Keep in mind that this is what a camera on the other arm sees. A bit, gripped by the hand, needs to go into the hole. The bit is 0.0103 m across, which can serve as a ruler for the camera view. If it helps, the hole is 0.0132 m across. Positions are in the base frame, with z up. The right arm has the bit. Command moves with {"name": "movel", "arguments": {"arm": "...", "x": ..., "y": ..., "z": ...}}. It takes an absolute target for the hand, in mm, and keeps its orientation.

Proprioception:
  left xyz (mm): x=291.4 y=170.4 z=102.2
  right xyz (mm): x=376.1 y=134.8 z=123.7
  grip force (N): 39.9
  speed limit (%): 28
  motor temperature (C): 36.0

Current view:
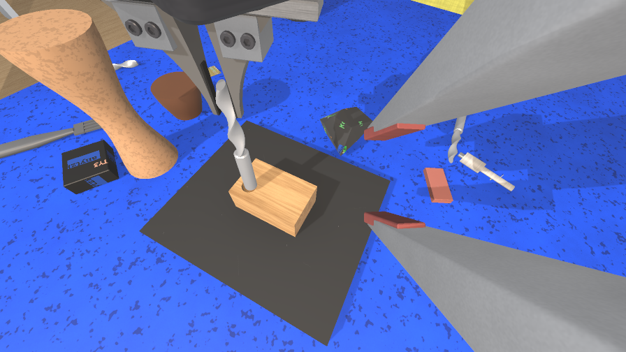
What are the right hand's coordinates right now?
x=376.1 y=134.8 z=123.7
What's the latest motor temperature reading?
36.0 C
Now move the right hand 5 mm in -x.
{"name": "movel", "arguments": {"arm": "right", "x": 371.1, "y": 134.8, "z": 123.7}}
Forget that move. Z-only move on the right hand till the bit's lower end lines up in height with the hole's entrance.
{"name": "movel", "arguments": {"arm": "right", "x": 376.1, "y": 134.8, "z": 120.2}}
